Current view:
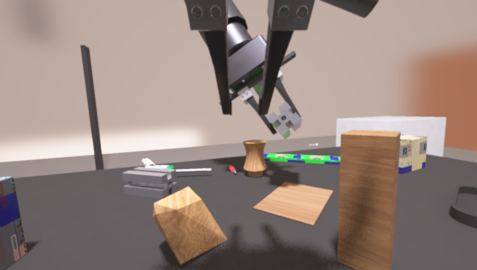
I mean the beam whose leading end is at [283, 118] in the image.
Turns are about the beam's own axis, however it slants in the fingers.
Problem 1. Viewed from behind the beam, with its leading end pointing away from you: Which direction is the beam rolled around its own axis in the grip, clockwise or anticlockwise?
clockwise

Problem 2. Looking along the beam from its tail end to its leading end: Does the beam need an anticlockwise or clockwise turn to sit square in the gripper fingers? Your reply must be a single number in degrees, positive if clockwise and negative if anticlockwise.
-8.0
